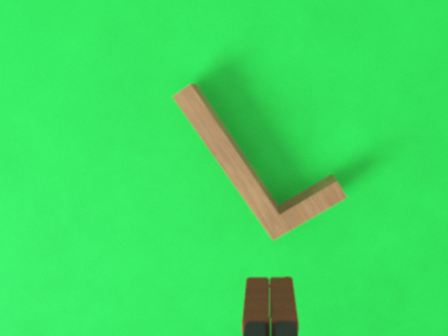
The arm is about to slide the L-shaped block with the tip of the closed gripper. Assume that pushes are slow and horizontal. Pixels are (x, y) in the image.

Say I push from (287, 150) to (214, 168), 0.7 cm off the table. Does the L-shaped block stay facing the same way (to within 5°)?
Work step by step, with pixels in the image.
In the image, it goes mostly left.
The center of mass is at (257, 175).
The push's line passes above the center of mass.
Pushing left, above the center of mass, turns it counterclockwise.
Answer: No
